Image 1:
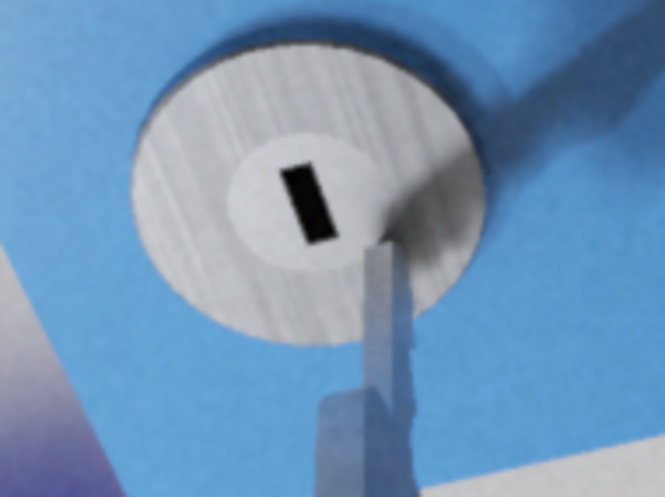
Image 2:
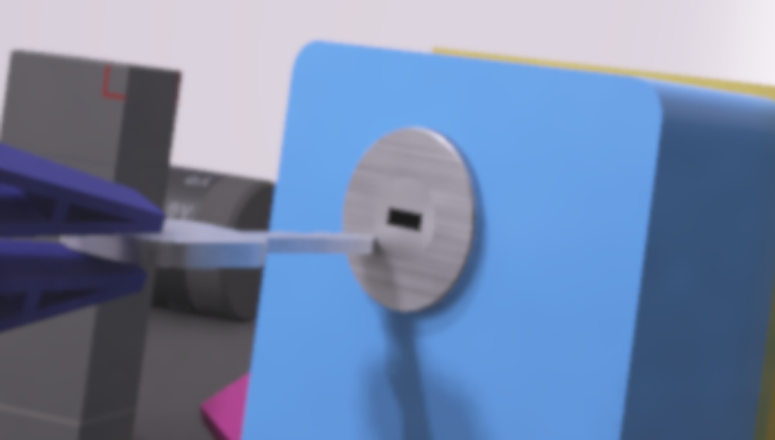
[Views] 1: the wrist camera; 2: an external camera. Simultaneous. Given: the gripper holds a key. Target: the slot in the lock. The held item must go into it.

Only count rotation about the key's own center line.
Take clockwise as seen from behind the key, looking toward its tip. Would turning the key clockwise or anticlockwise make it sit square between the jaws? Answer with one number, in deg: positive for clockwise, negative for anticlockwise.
+16
